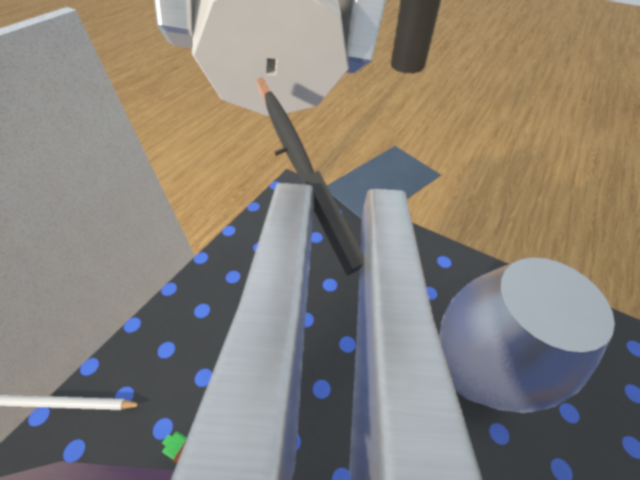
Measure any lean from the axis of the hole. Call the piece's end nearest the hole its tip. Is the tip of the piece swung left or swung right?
It's swung left.
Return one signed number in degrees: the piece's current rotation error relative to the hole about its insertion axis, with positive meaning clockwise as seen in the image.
-11
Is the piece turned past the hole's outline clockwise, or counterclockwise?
counterclockwise
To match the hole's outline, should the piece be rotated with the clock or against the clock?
with
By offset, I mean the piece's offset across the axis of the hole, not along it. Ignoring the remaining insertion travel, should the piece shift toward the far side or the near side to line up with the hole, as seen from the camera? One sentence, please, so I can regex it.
It should shift toward the near side.
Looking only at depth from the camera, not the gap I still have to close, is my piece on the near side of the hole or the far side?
It's on the far side.
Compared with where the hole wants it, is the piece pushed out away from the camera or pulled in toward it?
Pushed out
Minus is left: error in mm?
-2.7 mm
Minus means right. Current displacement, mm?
2.7 mm
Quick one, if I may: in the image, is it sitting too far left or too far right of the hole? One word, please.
left
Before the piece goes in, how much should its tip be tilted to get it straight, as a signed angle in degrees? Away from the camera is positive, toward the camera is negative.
+5°
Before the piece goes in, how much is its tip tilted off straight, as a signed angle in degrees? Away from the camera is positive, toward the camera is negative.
-5°
